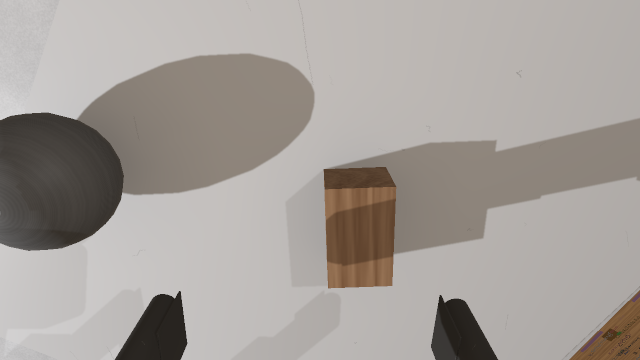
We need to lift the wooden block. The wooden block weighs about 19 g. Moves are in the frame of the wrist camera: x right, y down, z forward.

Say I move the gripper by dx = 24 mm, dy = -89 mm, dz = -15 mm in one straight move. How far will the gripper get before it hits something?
All the way

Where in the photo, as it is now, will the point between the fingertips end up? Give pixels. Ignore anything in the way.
(384, 57)

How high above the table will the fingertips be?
36 mm

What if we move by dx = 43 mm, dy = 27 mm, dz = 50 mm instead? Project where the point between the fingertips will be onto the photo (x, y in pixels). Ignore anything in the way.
(400, 337)

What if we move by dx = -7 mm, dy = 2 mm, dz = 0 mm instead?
(290, 325)

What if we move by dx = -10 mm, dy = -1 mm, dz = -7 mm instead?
(280, 325)

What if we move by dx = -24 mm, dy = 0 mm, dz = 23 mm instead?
(255, 299)

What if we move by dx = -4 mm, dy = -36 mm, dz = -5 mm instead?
(297, 221)

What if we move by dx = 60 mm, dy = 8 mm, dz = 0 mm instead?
(477, 341)

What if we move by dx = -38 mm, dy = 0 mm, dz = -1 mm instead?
(204, 321)

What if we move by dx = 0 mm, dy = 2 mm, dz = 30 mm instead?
(312, 298)
